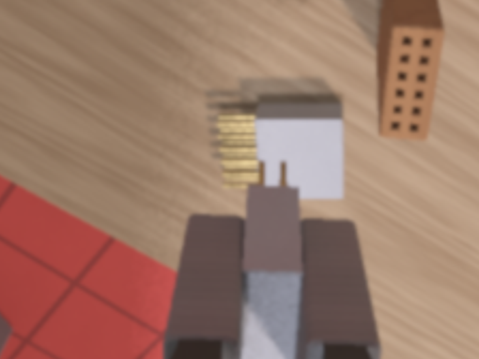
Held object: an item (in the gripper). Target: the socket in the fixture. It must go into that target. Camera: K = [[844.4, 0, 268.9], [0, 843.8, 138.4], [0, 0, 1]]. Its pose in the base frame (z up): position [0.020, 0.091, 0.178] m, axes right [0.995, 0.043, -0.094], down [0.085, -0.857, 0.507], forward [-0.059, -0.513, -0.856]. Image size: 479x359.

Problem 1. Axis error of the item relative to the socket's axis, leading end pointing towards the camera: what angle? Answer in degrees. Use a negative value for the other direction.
1
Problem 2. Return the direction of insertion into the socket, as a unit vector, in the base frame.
[0.00, 0.00, -1.00]
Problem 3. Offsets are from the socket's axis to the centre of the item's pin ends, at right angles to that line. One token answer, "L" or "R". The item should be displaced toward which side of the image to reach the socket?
R
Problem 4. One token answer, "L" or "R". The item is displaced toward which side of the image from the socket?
L
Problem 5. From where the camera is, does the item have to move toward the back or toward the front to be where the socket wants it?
front
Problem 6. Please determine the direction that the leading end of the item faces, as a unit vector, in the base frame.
[-0.09, 0.02, -1.00]
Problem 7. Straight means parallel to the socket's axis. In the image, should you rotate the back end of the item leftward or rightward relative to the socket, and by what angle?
Leftward, 5°
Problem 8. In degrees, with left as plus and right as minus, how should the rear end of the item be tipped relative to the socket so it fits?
+5°
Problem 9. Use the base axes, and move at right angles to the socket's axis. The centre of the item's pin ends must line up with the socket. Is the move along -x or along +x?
+x
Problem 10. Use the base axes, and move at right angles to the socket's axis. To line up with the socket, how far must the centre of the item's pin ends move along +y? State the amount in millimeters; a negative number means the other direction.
13.6
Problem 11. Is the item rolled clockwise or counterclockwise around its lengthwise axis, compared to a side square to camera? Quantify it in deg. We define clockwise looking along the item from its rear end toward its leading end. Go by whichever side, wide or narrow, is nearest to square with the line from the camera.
2° clockwise
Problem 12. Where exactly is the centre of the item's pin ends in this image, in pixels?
[270, 206]
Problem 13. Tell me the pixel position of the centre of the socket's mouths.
[410, 85]
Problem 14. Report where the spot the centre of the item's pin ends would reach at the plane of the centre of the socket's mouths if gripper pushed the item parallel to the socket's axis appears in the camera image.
[281, 138]
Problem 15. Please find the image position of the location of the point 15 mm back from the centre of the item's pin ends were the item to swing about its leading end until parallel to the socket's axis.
[261, 262]
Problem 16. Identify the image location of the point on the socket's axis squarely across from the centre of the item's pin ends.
[417, 150]
